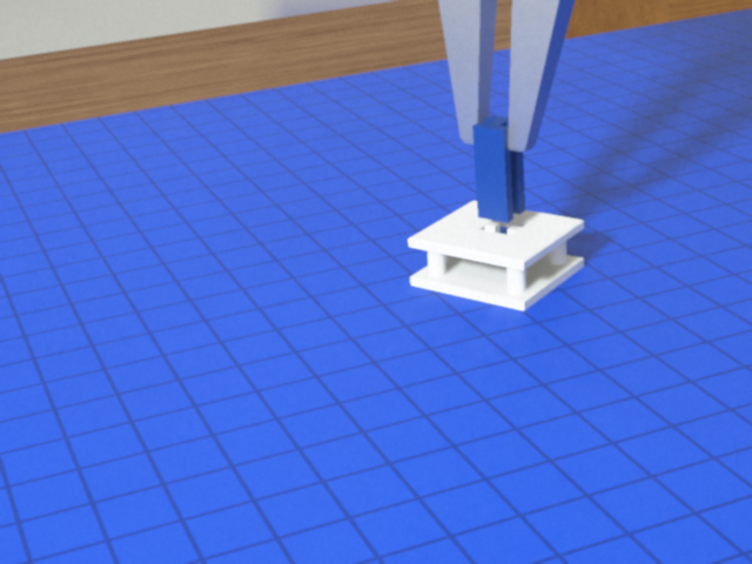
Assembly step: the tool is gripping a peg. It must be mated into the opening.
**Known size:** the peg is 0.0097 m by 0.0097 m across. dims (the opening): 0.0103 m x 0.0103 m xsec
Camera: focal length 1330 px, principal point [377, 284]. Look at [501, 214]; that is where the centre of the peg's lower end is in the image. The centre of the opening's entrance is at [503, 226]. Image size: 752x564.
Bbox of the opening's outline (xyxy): [480, 217, 527, 235]
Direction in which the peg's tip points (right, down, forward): [0.09, 0.90, 0.43]
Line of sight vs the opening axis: 68.7 degrees
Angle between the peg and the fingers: 10.7 degrees
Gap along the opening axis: 0.40 cm
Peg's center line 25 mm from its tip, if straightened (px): [499, 128]
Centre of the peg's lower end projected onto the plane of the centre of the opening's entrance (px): [502, 227]

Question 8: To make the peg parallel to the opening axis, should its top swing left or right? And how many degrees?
Right, 1.2 degrees

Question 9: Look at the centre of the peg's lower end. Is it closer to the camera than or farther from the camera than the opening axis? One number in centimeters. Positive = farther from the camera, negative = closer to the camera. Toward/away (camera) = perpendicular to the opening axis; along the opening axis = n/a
-0.08

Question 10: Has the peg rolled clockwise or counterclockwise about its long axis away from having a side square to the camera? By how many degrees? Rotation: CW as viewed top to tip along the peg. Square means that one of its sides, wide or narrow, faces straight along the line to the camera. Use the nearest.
Clockwise, 31.9 degrees

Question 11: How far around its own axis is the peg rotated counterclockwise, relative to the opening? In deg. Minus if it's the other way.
0.0
